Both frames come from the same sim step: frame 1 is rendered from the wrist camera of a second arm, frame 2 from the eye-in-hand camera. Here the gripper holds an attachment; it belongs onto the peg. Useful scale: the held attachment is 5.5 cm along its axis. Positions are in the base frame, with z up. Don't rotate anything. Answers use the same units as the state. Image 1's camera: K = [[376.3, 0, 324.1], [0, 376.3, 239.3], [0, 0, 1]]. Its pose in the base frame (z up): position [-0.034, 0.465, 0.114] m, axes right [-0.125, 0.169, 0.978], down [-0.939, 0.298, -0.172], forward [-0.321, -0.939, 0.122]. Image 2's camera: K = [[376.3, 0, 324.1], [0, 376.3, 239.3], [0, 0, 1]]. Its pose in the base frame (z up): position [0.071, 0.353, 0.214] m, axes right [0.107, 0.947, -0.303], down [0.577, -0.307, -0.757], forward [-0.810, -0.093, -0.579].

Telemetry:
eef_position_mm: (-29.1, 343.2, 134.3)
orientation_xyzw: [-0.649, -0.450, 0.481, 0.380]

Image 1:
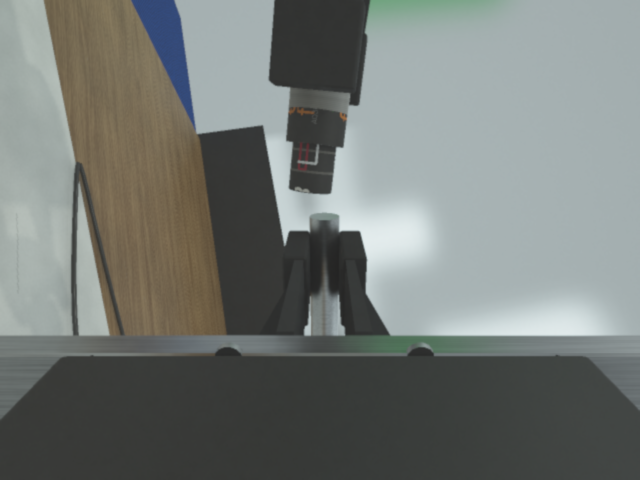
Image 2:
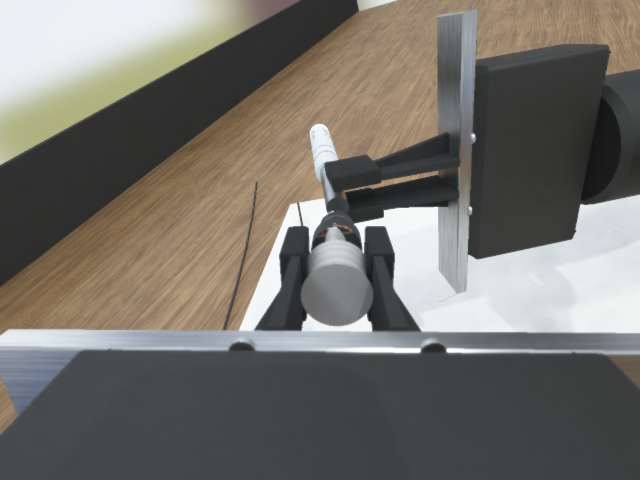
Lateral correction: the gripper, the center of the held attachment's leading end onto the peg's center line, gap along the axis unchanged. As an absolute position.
(-29.7, 345.7, 138.6)
